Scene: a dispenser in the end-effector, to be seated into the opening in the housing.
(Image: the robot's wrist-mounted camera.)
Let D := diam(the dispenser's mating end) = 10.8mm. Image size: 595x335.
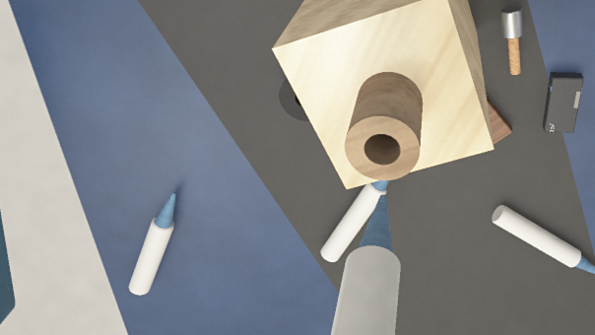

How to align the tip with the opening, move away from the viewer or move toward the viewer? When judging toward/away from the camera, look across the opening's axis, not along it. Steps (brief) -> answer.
Tip at [383, 197], opening at [382, 149]
Gap along the axis ≈ 9.1 mm
Pushed straight in, it lands at [385, 180]
Its miss has a component of 29.7 px away from the viewer
Scale that way ≈ 2.65 px/mm
Offset = 29.7 / 2.65 = 11.2 mm
So: toward
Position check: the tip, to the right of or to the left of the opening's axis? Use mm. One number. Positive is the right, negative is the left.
2.4
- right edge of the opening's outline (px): [400, 152]
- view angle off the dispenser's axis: 37°
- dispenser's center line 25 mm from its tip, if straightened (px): [375, 252]
